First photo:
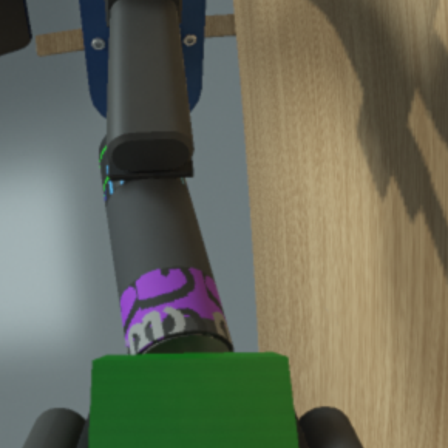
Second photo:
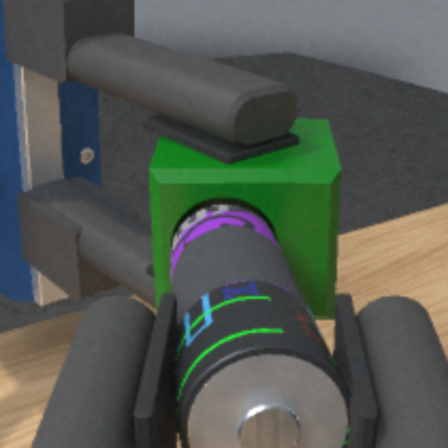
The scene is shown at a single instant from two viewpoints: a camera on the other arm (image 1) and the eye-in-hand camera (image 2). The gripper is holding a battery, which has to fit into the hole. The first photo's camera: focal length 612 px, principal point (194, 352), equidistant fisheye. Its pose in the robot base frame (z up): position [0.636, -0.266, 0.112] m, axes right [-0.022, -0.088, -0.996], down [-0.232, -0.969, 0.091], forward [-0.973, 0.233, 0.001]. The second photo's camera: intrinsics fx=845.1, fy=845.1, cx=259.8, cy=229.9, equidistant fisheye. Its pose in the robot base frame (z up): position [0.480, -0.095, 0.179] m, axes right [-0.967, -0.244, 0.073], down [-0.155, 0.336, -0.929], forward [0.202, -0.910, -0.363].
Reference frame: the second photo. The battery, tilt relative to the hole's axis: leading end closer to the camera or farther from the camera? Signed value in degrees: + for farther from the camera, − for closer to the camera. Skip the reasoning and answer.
9
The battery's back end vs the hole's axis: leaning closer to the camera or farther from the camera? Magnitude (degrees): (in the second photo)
9° closer
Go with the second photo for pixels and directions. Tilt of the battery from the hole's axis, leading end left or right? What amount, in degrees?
5° left
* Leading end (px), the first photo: (183, 364)
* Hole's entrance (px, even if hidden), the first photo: (183, 383)
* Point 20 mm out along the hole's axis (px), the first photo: (180, 296)
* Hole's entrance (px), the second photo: (224, 247)
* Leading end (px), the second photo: (224, 256)
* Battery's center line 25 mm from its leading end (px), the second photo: (235, 300)
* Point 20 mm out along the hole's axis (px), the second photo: (220, 294)
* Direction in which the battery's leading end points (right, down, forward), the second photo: [-0.11, -0.26, 0.96]
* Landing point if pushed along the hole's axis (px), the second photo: (224, 247)
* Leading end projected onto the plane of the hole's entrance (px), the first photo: (183, 383)
